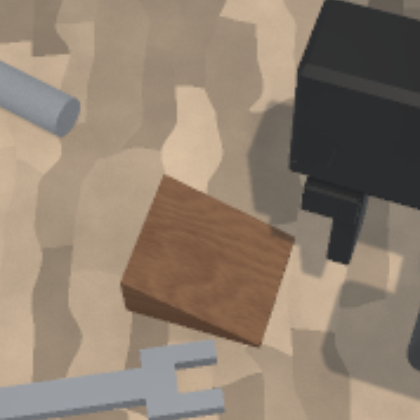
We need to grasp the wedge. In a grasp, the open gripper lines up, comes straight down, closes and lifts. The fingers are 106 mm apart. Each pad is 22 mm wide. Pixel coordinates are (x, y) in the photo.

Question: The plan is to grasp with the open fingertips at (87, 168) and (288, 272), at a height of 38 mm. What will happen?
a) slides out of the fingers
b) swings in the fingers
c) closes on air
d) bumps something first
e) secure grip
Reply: c
